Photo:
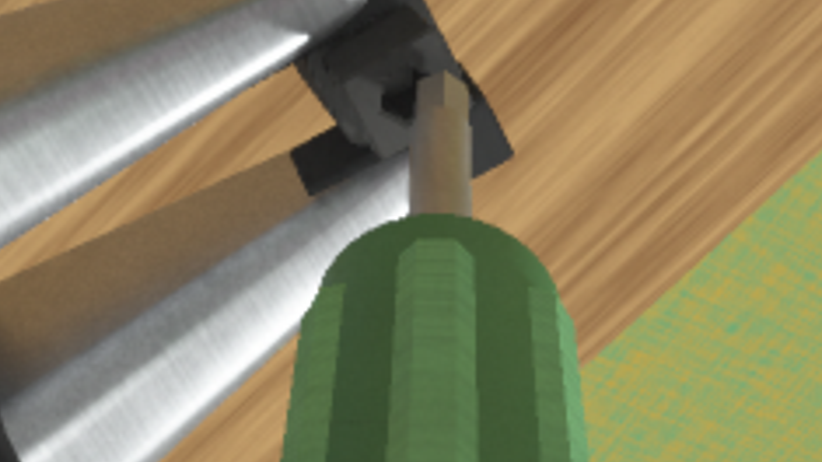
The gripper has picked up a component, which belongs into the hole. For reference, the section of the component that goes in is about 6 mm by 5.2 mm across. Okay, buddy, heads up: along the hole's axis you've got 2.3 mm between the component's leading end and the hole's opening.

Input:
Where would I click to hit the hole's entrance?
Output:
[408, 95]

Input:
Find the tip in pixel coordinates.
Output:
[441, 95]

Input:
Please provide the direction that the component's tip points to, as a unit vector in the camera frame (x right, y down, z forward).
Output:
[0.14, -0.39, 0.91]

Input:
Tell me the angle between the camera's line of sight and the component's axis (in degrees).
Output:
23°

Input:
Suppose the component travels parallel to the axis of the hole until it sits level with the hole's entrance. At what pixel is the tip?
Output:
[434, 87]

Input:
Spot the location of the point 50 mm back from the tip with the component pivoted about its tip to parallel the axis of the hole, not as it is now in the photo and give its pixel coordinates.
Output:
[631, 297]

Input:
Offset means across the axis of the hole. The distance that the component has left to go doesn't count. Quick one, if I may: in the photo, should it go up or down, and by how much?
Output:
Down, 0.7 mm

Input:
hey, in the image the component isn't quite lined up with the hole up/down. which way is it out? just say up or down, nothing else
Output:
up

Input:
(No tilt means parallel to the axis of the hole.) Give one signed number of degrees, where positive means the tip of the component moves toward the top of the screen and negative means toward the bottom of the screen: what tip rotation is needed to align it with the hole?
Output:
-3
